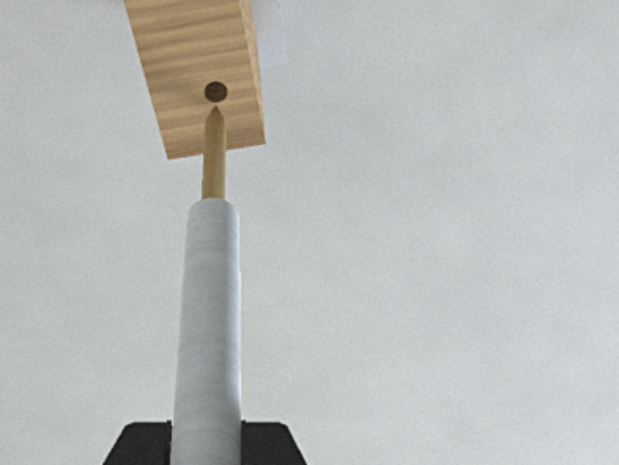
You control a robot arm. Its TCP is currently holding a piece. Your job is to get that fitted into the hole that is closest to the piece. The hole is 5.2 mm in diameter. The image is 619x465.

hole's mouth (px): x=215, y=92
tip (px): x=215, y=106
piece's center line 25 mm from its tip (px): x=213, y=173
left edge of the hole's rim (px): x=203, y=92
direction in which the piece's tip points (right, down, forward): [0.01, -0.66, 0.75]
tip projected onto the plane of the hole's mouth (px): x=215, y=106
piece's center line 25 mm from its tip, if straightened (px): x=216, y=172
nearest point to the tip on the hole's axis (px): x=215, y=92

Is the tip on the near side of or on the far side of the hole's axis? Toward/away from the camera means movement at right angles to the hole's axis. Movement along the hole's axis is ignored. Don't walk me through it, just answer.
far side

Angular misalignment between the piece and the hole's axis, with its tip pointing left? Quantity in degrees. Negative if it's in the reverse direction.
-1

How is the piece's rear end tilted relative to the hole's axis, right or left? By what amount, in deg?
1° left

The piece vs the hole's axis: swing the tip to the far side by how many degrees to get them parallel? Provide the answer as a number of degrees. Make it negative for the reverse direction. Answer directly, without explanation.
1
